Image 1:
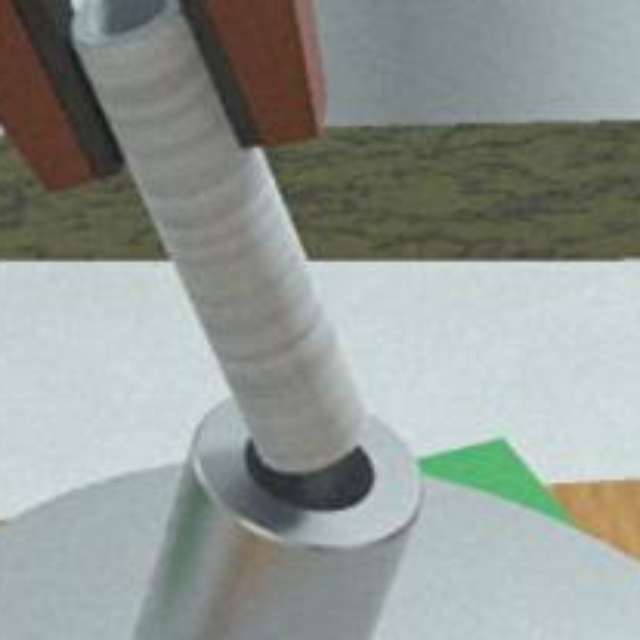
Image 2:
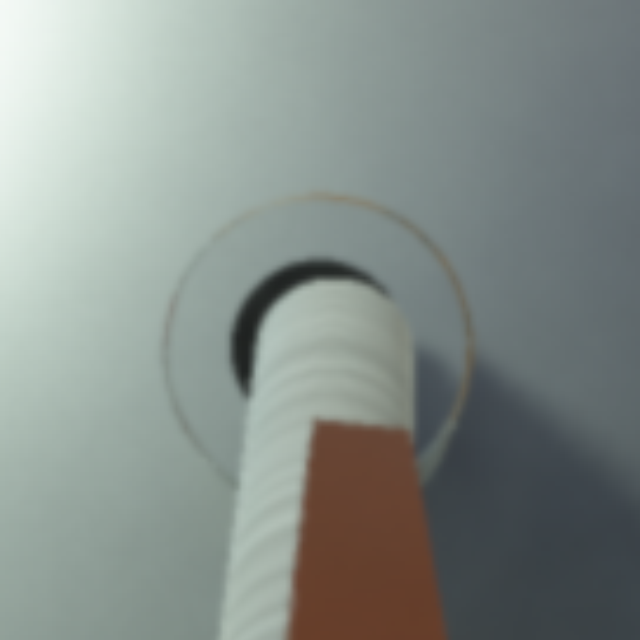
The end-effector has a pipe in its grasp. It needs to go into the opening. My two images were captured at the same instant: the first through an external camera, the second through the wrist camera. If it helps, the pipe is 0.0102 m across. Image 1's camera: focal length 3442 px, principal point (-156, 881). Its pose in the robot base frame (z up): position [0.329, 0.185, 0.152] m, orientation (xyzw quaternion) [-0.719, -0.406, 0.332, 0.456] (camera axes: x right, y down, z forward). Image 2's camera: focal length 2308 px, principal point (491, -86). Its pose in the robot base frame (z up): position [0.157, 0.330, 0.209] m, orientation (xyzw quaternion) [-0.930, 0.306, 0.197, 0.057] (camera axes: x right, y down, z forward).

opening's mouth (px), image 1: (309, 465)
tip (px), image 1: (313, 431)
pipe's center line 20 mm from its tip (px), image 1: (238, 259)
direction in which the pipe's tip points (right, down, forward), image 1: [0.40, 0.64, 0.66]
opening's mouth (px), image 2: (318, 345)
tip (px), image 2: (335, 350)
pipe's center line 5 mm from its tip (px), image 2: (333, 384)
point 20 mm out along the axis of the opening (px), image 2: (310, 305)
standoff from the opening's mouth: 5.0 mm
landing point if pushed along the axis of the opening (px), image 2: (336, 359)
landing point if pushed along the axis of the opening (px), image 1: (299, 472)
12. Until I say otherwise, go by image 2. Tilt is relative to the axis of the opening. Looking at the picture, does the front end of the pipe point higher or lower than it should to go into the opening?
higher
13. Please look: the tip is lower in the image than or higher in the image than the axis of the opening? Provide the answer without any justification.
lower
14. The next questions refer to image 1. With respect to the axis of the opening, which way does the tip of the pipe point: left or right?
right
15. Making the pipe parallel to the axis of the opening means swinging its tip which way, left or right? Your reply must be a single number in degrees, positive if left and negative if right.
+32
